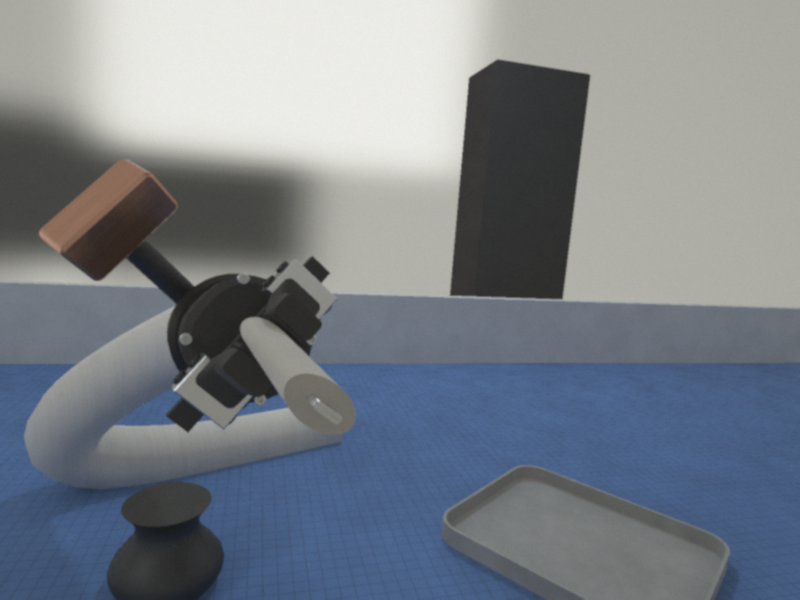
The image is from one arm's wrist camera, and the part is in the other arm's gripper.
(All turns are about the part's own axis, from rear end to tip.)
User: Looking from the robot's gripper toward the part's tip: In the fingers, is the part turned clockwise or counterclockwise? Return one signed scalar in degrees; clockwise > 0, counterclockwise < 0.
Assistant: 5
